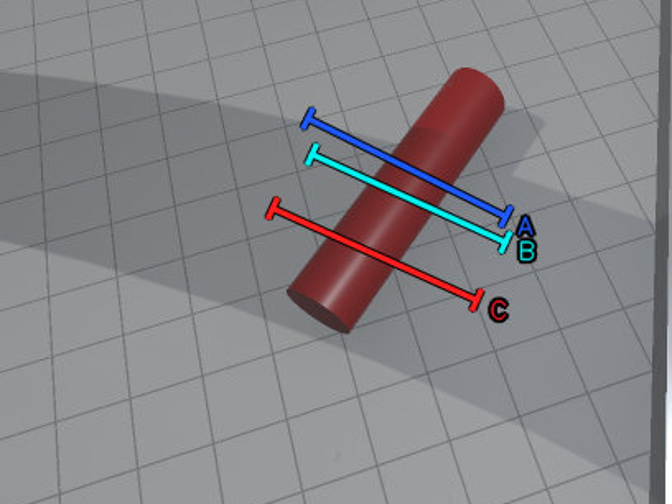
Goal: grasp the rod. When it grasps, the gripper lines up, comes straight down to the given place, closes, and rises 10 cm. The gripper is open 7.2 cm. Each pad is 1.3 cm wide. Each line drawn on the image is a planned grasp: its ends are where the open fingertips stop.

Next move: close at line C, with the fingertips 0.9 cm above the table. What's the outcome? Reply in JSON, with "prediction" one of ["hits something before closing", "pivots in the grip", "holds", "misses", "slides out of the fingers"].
{"prediction": "holds"}
